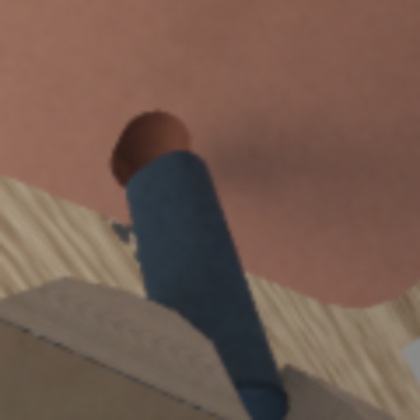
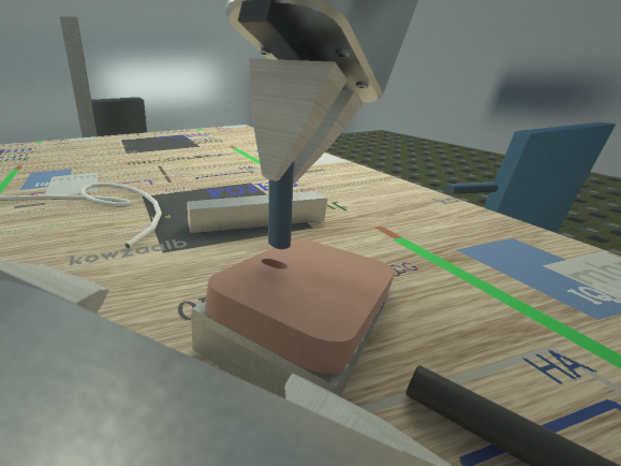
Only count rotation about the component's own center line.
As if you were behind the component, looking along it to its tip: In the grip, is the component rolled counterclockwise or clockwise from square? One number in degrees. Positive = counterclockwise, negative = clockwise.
-30.4
